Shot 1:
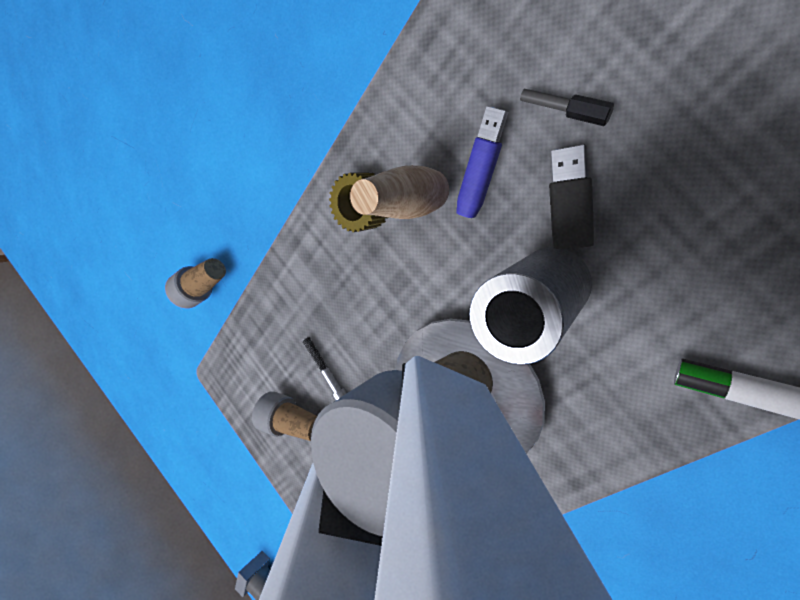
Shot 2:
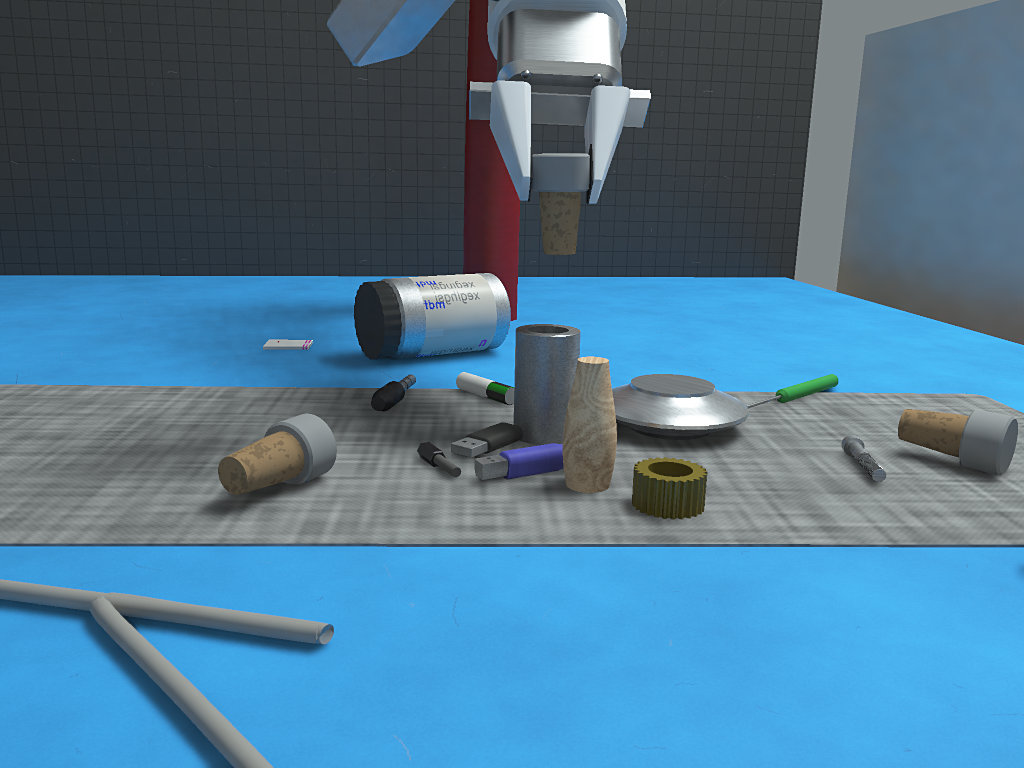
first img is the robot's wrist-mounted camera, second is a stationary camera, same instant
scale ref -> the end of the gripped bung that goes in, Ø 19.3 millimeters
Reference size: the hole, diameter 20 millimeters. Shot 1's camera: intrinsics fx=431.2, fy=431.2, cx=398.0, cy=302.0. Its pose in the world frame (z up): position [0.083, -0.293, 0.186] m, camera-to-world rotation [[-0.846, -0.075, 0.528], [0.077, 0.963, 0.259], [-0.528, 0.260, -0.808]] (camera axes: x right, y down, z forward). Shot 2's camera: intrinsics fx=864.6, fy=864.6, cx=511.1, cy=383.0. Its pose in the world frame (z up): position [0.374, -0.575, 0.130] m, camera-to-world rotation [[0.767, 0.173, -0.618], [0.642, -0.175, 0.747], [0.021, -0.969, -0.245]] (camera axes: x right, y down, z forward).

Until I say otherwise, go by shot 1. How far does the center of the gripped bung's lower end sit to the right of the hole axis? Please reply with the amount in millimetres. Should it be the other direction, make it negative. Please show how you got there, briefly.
Tip at x=465, y=378, hole at x=513, y=319
Gap along the axis ≈ 36.5 mm
Pushed straight in, it lands at x=509, y=334
Its miss has a component of 2.8 px to the left
Scale that way ≈ 3.02 px/mm
Offset = 2.8 / 3.02 = 0.9 mm
So: -0.9

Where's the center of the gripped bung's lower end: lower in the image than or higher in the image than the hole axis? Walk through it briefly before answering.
Tip at x=465, y=378, hole at x=513, y=319
Gap along the axis ≈ 36.5 mm
Pushed straight in, it lands at x=509, y=334
Its miss has a component of 14.9 px toward the bottom of the picture
Scale that way ≈ 2.84 px/mm
Offset = 14.9 / 2.84 = 5.2 mm
So: Lower

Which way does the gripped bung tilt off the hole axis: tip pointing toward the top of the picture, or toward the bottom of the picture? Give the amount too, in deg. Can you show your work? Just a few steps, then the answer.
Tip at x=465, y=378
30 mm back along its center line: x=407, y=431
If it were straight, that would be at x=407, y=436
The difference has a component of 4.5 px toward the top of the picture
At about 4.13 px/mm, that's 4.5 / 4.13 = 1.1 mm
Its tail end leans asin(1.1 / 30) = 2° that way, so its tip points toward the bottom of the picture
So: 2° down
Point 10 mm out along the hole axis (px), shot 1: x=503, y=329
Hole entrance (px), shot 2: x=548, y=329
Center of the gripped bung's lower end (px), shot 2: x=559, y=252
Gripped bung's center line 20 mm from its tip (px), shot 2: x=559, y=210
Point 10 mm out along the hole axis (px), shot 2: x=548, y=309
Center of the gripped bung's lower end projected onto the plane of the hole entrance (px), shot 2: x=556, y=328
